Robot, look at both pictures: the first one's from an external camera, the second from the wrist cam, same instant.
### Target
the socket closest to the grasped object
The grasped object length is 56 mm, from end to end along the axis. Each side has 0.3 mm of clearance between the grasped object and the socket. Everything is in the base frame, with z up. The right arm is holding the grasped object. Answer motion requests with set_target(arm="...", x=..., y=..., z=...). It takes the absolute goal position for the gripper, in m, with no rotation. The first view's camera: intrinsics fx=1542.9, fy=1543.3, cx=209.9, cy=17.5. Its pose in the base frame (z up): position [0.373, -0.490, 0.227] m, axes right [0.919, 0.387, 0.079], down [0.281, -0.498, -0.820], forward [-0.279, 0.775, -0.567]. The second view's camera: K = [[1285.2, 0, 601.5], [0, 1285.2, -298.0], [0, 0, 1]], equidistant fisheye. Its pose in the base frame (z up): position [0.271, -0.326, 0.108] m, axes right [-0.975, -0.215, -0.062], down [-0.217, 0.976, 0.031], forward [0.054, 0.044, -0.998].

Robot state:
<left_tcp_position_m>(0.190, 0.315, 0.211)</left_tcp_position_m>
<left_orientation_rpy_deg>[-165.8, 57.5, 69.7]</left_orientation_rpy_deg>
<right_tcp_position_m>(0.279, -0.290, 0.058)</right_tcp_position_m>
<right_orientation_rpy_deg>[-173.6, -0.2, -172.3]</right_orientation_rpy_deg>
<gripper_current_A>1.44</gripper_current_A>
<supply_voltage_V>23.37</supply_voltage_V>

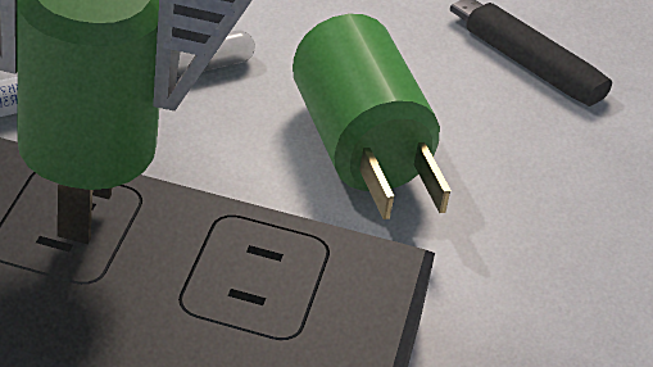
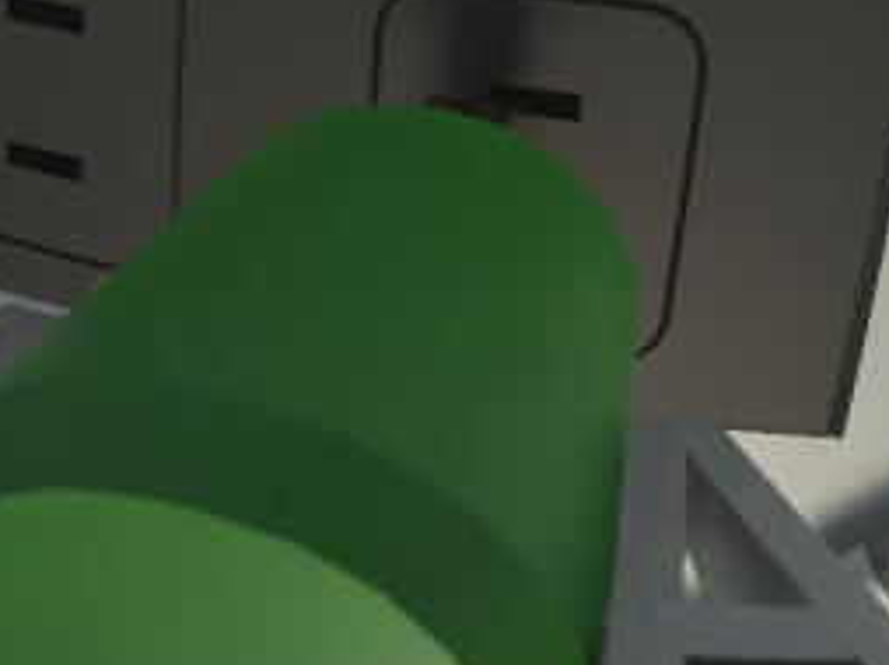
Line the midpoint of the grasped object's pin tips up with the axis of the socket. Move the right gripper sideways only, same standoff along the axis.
set_target(arm="right", x=0.275, y=-0.291, z=0.058)
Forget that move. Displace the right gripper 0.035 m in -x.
set_target(arm="right", x=0.244, y=-0.290, z=0.058)
